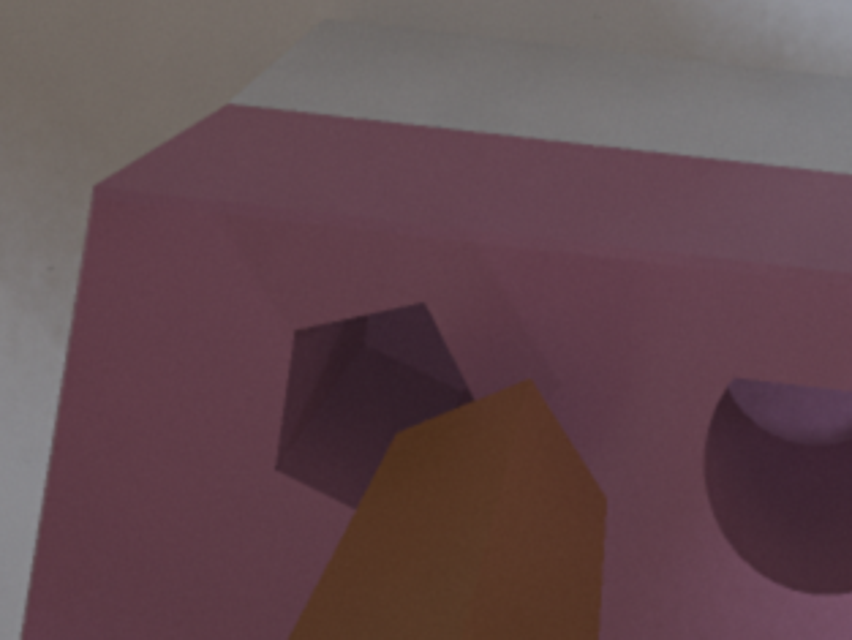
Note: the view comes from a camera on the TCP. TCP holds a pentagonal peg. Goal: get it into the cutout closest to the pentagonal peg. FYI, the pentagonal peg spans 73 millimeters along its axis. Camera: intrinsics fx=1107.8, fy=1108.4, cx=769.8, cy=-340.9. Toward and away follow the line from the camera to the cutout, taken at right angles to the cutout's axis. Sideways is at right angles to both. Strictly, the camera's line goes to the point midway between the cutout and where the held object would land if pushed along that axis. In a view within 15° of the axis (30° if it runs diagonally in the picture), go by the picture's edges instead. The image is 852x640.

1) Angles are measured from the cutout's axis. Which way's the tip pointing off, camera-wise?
Away from the camera.
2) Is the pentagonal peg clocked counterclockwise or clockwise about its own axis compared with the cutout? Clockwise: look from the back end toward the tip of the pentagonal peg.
counterclockwise
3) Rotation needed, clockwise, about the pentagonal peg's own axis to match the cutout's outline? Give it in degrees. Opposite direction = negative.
6.5
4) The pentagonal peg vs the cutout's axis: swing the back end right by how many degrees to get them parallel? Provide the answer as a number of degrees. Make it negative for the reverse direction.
-1.4
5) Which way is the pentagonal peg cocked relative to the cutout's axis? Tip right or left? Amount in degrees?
1.4 degrees left
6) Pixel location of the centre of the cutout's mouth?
(375, 410)
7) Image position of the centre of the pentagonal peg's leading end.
(489, 506)
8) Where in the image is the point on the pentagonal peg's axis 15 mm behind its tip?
(469, 576)
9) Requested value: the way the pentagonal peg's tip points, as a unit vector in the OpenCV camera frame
[-0.11, 0.27, 0.96]
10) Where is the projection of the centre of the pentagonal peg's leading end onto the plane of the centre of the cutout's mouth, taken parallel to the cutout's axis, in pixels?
(511, 449)
